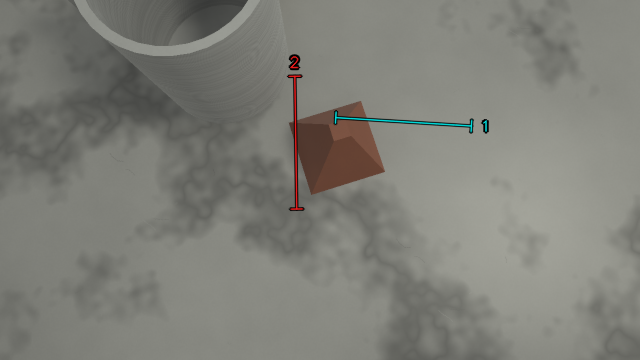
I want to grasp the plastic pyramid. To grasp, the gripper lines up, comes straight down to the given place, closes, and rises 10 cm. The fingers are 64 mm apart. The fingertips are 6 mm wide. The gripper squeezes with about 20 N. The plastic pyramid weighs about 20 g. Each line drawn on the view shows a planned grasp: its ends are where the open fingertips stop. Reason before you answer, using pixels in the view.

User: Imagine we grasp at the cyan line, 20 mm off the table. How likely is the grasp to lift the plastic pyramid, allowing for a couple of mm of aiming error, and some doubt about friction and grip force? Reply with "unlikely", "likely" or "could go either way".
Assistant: Open fingertips: (335, 117) and (471, 125)
Way in: a finger hits the plastic pyramid at (333, 121).
Answer: unlikely
